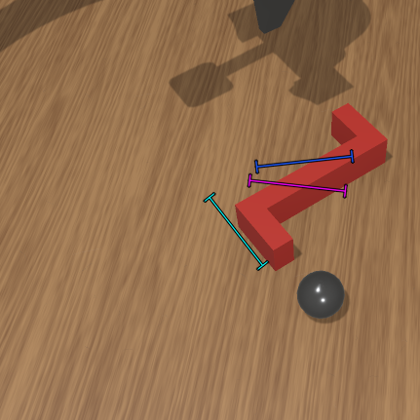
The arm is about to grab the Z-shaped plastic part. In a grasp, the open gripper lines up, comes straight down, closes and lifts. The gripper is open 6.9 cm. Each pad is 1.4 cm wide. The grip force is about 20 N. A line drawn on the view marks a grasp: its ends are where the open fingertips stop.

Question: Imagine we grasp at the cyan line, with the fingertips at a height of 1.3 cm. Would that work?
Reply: No.
